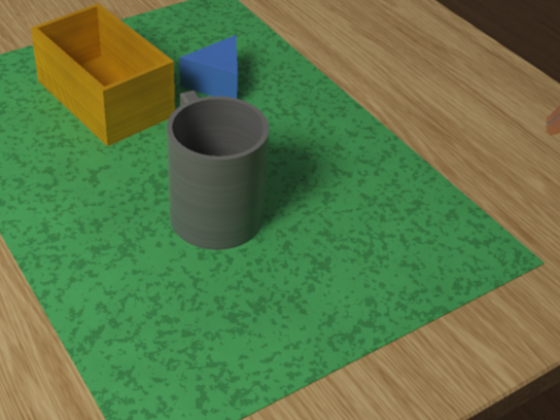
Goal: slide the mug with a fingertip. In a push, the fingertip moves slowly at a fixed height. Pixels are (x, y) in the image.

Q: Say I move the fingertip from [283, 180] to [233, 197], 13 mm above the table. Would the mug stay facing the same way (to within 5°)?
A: No.
